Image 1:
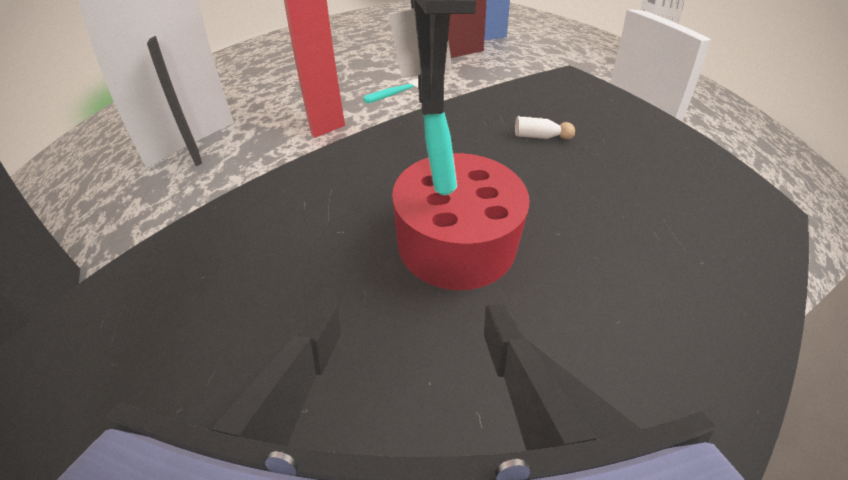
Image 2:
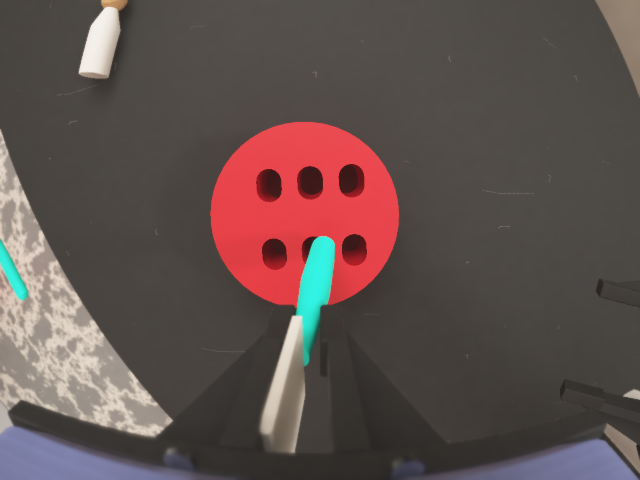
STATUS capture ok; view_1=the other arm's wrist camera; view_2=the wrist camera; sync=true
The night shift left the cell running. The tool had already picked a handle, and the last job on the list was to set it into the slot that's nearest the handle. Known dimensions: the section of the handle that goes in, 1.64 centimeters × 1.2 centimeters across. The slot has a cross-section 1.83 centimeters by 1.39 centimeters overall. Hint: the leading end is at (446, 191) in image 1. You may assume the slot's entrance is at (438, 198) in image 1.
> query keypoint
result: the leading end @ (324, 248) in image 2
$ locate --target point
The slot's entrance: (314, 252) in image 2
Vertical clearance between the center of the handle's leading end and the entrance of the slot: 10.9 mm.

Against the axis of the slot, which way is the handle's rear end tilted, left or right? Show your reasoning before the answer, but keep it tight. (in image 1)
Leading end at (446, 191)
50 mm back along its center line: (436, 129)
If it were straight, that would be at (448, 131)
The difference has a component of 11.8 px left
At about 1.58 px/mm, that's 11.8 / 1.58 = 7.5 mm
Its rear end leans asin(7.5 / 50) = 9° that way, so its leading end points right
Answer: left

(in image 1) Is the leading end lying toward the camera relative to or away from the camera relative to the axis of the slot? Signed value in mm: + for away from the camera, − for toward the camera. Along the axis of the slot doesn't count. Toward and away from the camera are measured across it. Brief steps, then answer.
Image 1: leading end at (446, 191), slot at (438, 198)
Image 2: leading end at (324, 248), slot at (314, 252)
Let g be the gap along the axis, d the offset away from image 1's camera, and s the offset to the right in image 1
s ≈ 5.7 mm
In image 1 it looks 5.2 mm out along the axis: 0.75 g + 0.66 d - 0.01 s = 5.2
In image 2 it looks 5.0 mm across the axis (right is positive): -0.99 d + 0.11 s = 5.0
Solving: g = 10.9 mm, d = -4.4 mm
Answer: -4.4

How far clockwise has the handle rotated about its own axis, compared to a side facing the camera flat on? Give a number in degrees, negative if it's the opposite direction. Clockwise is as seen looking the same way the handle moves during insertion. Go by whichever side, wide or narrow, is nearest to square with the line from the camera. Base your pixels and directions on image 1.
-5

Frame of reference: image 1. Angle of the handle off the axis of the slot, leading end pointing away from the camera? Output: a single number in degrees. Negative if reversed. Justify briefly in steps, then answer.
If it were straight, the handle would be seen about 50° from end-on
It's seen about 54° from end-on
Its rear end leans 54 - 50 = 4° away from the camera, so its leading end points toward the camera
Answer: -4

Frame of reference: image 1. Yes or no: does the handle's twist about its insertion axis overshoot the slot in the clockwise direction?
Yes

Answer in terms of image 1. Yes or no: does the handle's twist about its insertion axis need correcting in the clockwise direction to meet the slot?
No
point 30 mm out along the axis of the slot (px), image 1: (438, 166)
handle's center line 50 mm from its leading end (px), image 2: (313, 294)
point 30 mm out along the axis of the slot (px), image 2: (313, 267)
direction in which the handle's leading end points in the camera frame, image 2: [0.09, -0.34, 0.94]
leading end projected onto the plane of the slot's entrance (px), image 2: (323, 243)
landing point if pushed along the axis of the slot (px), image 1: (445, 202)

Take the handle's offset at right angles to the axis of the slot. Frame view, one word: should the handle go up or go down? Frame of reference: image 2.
down
